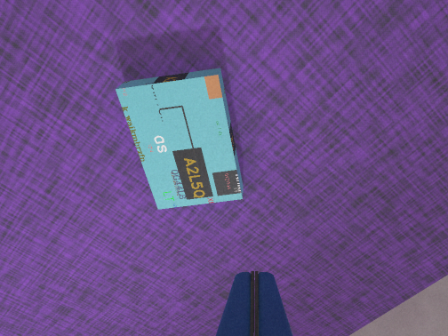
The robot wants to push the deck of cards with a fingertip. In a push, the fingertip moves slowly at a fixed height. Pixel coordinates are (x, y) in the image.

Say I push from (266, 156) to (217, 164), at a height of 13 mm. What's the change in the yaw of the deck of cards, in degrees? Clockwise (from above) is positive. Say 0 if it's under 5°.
13
